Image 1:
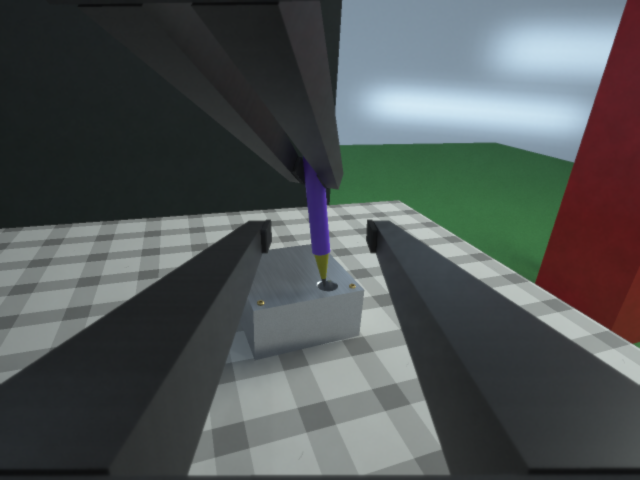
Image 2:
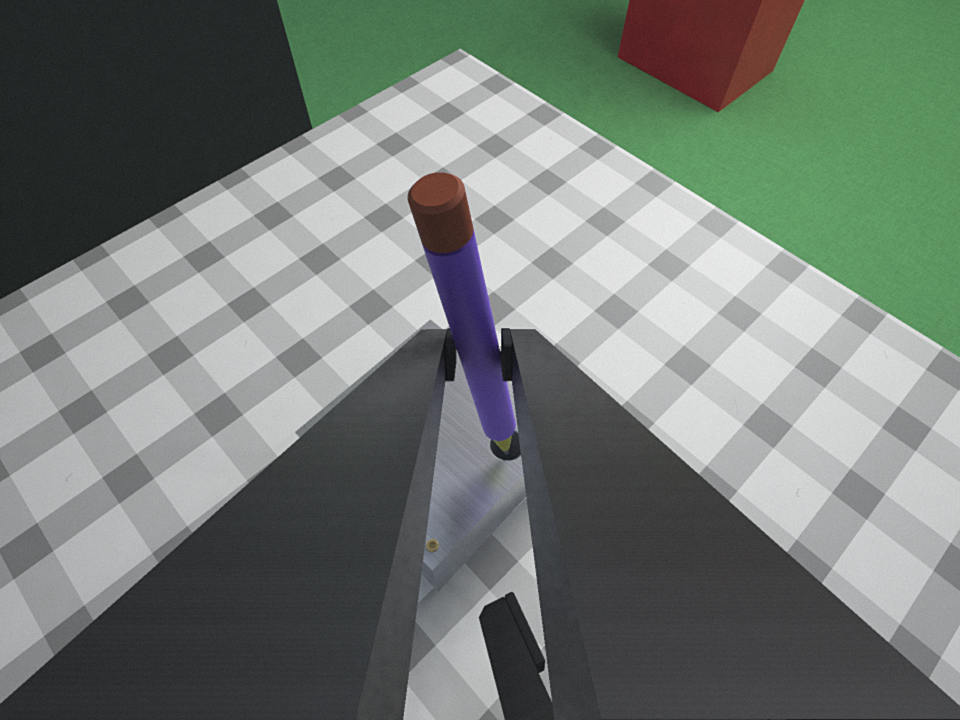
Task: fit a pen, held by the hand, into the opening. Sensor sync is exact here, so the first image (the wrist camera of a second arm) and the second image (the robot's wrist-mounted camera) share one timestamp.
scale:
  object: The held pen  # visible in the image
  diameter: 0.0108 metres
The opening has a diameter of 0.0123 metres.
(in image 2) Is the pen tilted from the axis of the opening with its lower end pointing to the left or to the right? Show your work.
Lower end at (506, 453)
50 mm back along its center line: (487, 384)
If it were straight, that would be at (513, 384)
The difference has a component of 25.7 px to the left
At about 3.53 px/mm, that's 25.7 / 3.53 = 7.3 mm
Its top leans asin(7.3 / 50) = 8° that way, so its lower end points to the right
=> right
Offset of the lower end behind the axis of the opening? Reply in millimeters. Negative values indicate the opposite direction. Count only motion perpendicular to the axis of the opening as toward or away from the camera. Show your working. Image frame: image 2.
Image 2: lower end at (506, 453), opening at (507, 444)
Image 1: lower end at (324, 286), opening at (327, 285)
Let g be the gap along the axis, d the offset away from image 2's camera, and s the offset to the right in image 2
s ≈ 0.2 mm
In image 2 it looks -3.2 mm out along the axis: 0.4 g + 0.92 d = -3.2
In image 1 it looks -0.5 mm out along the axis: 0.86 g + 0.46 d - 0.24 s = -0.5
Solving: g = 1.7 mm, d = -4.2 mm
=> -4.2
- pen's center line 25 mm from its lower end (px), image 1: (320, 248)
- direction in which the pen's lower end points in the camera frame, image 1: [0.08, 0.93, 0.35]
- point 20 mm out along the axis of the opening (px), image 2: (509, 419)
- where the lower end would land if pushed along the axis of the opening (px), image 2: (506, 455)
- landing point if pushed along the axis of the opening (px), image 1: (324, 288)
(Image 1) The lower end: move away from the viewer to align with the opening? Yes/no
yes
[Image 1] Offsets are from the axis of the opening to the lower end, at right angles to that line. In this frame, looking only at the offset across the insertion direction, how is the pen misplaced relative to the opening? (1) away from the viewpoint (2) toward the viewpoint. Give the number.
2
